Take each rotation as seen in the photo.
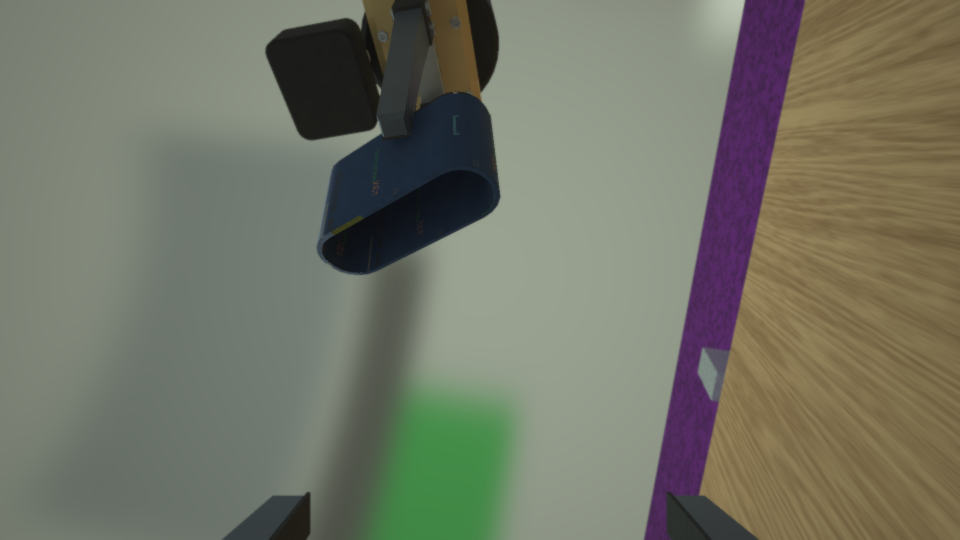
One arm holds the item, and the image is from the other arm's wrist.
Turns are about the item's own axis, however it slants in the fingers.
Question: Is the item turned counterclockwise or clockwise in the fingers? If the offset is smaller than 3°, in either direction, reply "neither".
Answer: Counterclockwise
